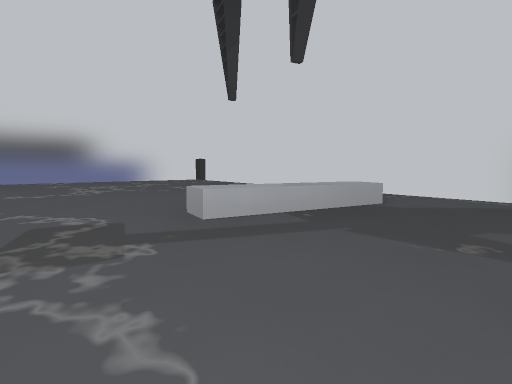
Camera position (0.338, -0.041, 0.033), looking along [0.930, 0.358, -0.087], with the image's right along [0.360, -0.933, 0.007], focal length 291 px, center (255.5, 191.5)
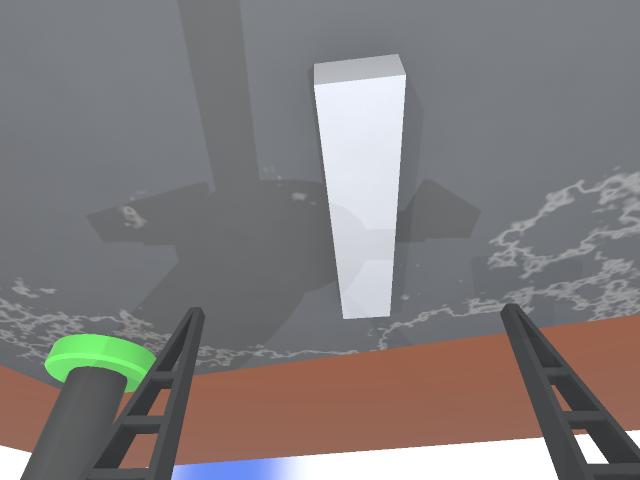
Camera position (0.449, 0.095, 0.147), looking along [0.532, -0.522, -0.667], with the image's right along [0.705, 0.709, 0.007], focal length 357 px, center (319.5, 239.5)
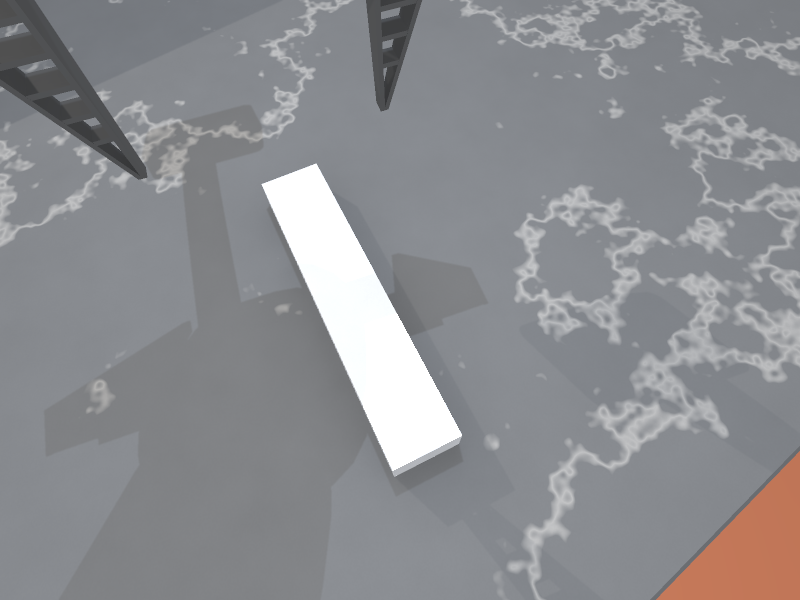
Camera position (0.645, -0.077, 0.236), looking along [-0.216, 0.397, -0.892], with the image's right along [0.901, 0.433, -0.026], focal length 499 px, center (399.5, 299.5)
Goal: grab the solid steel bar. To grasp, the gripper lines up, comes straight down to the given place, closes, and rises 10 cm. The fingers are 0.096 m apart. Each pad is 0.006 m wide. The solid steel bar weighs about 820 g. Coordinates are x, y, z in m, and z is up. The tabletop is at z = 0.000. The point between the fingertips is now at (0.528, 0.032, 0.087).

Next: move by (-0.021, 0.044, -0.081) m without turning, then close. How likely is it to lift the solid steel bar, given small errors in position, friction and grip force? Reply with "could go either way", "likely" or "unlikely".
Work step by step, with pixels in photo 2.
Open fingertips: (263, 59) and (518, 56)
Their height above the table: 0.006 m
Way in: clear.
The fingers overlap it by 0.012 m from their tips.
They only catch its edge, so the first finger pushes it aside.
Answer: unlikely

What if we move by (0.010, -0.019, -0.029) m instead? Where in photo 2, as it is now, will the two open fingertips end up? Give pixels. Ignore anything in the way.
(212, 276) and (443, 273)

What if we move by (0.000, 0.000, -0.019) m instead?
(214, 265) and (484, 262)

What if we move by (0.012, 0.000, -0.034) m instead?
(247, 249) and (486, 246)

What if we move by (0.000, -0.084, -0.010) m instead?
(110, 359) and (318, 356)
